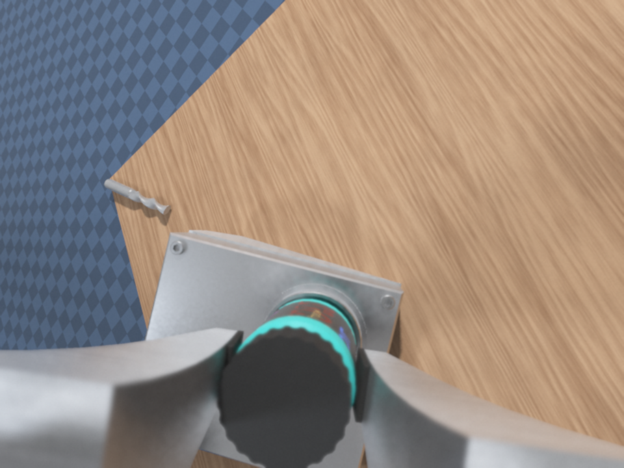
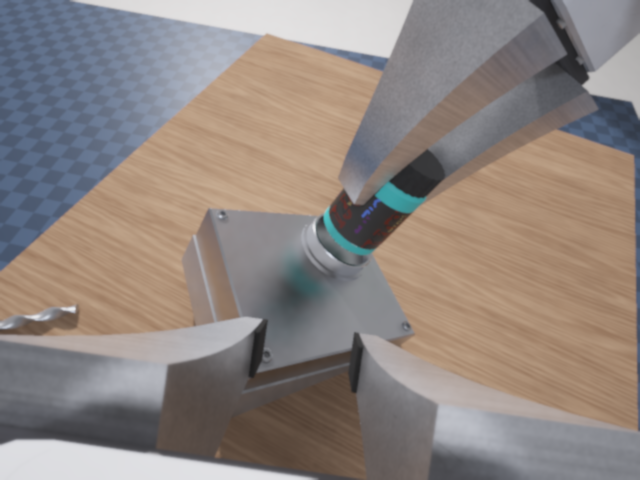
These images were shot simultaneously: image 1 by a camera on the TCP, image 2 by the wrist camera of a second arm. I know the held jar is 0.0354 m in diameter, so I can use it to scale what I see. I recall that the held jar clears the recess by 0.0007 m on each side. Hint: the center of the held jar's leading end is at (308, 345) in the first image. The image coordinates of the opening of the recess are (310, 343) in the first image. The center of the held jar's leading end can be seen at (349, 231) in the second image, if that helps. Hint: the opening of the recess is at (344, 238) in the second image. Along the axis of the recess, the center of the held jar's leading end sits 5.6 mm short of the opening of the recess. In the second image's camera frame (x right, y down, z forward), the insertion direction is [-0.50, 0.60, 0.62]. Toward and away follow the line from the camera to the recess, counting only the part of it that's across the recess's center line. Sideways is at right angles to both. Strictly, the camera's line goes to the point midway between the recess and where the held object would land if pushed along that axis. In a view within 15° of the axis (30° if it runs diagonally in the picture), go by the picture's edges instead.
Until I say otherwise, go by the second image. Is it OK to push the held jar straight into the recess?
Yes. It's lined up and straight, so slide it straight in.
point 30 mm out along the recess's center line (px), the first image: (300, 365)
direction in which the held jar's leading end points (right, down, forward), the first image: [0.10, 0.00, 0.99]
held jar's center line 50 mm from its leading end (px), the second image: (406, 167)
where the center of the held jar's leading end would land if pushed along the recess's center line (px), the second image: (343, 237)
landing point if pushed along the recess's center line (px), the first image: (310, 341)
